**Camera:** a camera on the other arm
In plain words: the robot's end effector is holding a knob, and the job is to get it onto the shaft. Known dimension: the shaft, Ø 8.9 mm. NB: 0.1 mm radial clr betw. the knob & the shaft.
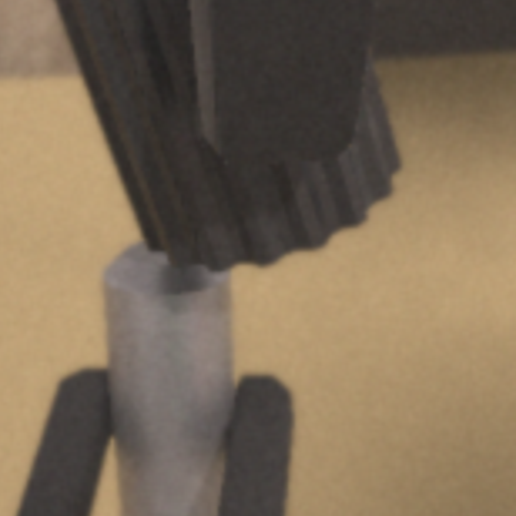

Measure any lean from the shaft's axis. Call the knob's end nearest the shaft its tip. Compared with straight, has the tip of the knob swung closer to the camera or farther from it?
farther
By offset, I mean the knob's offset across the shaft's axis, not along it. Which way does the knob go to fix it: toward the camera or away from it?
Away from the camera, 5 mm.
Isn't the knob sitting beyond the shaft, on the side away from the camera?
No
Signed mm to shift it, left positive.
7 mm
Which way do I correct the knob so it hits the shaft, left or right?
left
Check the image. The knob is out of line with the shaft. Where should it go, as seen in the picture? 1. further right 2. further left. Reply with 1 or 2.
2
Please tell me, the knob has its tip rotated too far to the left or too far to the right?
Too far to the right.
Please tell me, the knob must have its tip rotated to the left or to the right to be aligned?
To the left.
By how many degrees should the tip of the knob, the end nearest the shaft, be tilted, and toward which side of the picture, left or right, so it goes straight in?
15.7° to the left
